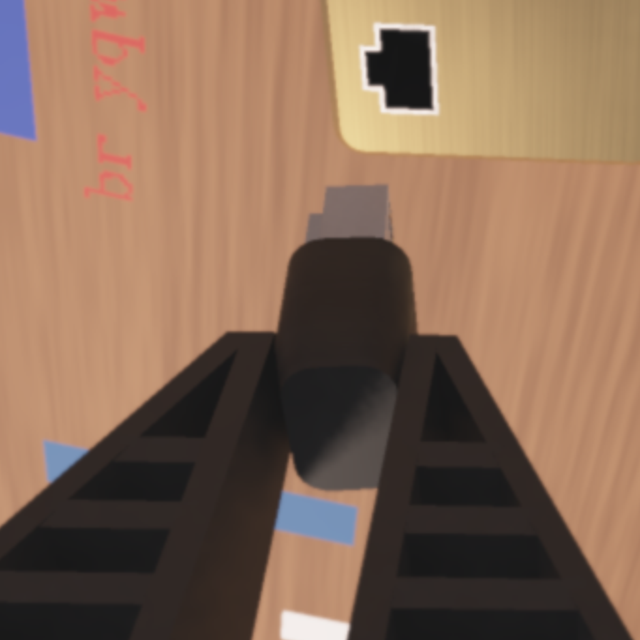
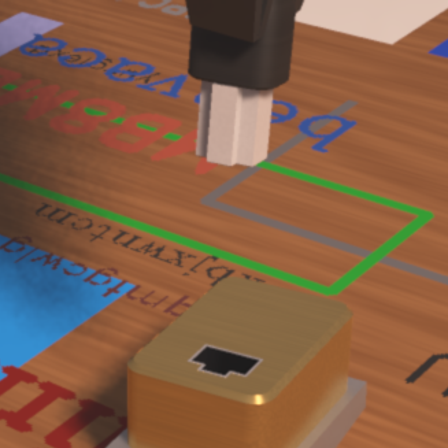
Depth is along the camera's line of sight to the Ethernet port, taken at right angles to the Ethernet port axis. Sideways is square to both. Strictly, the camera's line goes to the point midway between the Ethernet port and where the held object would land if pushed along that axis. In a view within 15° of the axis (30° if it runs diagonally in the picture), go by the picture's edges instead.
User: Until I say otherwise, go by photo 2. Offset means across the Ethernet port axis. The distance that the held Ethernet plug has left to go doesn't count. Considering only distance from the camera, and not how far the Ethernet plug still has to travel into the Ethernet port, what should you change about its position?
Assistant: Move it closer to the camera

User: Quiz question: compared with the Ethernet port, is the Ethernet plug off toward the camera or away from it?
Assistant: Away from it

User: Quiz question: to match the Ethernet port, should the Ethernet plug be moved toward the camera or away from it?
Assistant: Toward it

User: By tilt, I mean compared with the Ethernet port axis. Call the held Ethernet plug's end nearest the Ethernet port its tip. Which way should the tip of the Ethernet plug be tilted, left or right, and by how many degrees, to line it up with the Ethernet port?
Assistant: Right, 3 degrees

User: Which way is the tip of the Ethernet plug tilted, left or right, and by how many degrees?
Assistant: Left, 3 degrees

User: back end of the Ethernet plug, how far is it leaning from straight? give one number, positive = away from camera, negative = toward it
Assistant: +5°
